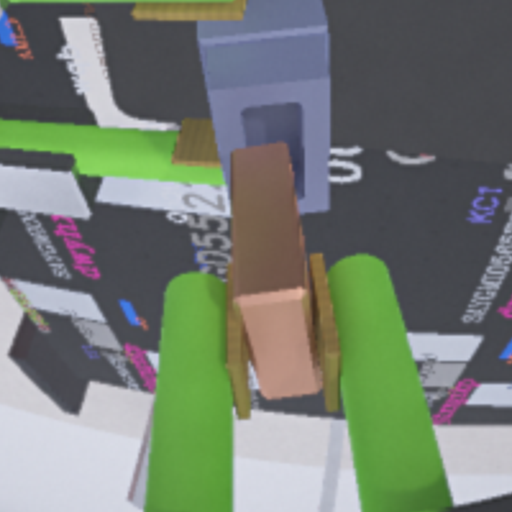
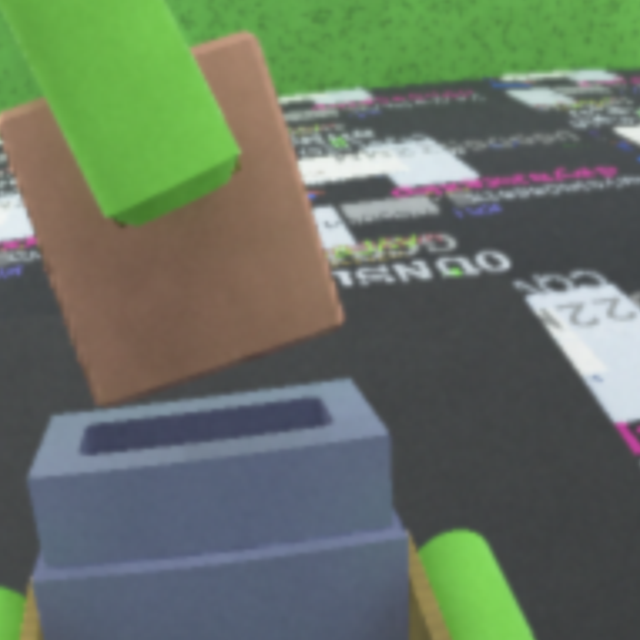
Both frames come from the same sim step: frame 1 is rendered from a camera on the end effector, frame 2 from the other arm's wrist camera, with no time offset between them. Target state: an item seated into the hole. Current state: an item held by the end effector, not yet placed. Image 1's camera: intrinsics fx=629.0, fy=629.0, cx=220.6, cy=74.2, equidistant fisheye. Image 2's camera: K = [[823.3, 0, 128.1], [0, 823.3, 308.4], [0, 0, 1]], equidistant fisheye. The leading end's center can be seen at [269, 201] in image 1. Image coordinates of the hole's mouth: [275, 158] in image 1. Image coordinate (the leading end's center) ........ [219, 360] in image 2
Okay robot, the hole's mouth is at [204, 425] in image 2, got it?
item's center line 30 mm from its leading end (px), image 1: [281, 342]
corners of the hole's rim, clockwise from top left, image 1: [240, 107], [302, 101], [305, 199], [253, 205]
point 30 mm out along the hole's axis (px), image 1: [292, 306]
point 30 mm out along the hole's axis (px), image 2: [170, 158]
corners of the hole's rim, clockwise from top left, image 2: [85, 424], [319, 395], [336, 425], [76, 456]
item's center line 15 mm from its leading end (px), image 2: [175, 229]
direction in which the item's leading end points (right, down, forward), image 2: [0.32, 0.93, 0.19]
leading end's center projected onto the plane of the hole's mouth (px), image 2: [226, 428]
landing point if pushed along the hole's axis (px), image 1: [266, 167]

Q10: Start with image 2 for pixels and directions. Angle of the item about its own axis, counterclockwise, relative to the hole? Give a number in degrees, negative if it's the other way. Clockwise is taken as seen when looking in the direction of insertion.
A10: 4

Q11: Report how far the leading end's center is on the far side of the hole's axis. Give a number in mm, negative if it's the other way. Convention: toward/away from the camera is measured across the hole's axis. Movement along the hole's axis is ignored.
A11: -2

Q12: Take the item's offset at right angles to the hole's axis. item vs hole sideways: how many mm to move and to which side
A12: 2 mm, left

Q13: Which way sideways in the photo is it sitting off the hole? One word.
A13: right

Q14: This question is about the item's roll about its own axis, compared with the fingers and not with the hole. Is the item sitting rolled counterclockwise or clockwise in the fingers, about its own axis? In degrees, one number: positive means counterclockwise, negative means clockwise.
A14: 4
